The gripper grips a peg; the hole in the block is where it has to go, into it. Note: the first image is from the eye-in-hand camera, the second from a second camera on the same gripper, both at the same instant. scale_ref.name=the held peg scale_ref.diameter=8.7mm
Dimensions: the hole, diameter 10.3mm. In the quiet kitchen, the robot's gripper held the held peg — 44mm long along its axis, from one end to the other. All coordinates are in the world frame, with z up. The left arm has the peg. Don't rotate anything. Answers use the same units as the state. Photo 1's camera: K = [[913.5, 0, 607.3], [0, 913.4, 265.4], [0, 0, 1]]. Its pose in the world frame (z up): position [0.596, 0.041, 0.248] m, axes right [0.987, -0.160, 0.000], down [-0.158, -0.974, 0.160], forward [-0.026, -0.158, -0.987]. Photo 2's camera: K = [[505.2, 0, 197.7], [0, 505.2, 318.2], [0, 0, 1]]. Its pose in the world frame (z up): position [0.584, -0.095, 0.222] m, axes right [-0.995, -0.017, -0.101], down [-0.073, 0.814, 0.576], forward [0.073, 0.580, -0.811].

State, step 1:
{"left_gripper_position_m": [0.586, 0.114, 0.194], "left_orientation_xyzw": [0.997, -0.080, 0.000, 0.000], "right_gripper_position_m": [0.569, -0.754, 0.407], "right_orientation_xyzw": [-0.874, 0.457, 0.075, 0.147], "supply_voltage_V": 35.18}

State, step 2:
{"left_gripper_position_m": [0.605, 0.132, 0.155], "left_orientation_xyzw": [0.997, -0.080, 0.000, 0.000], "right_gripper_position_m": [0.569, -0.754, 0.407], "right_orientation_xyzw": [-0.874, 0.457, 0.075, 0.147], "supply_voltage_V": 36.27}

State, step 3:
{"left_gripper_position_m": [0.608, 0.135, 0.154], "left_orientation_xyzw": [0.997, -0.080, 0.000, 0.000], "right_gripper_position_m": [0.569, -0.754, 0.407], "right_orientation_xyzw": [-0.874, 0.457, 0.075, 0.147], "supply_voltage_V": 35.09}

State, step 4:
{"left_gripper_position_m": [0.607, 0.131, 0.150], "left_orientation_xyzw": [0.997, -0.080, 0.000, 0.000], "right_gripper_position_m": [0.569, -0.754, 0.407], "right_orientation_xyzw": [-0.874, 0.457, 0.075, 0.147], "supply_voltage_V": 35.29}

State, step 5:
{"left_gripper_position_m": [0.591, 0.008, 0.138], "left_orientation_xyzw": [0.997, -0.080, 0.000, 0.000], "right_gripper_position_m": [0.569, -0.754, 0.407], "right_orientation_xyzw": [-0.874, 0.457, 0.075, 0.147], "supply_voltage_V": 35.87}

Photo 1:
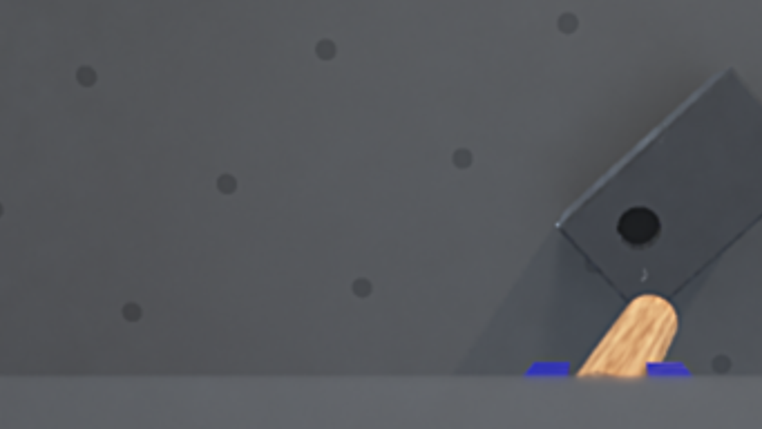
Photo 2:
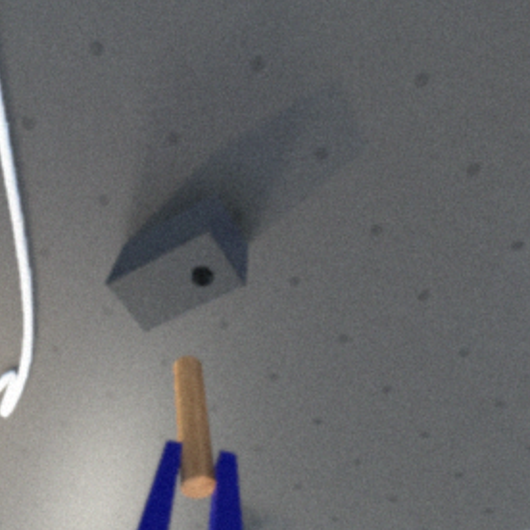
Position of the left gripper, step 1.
[0.586, 0.114, 0.194]
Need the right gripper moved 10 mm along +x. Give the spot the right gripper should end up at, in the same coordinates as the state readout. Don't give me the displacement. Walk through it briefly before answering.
Now at [0.569, -0.754, 0.407]
Move by [0.010, 0.000, 0.000]
x: 0.569 + 0.010 = 0.579
y: -0.754 + 0.000 = -0.754
z: 0.407 + 0.000 = 0.407
So: [0.579, -0.754, 0.407]
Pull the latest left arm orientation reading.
[0.997, -0.080, 0.000, 0.000]
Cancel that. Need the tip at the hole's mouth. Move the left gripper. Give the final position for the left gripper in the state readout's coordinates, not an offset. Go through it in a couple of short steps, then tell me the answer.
Now at [0.591, 0.008, 0.138]
Move by [0.002, 0.007, -0.066]
x: 0.591 + 0.002 = 0.593
y: 0.008 + 0.007 = 0.015
z: 0.138 - 0.066 = 0.072
So: [0.593, 0.015, 0.072]
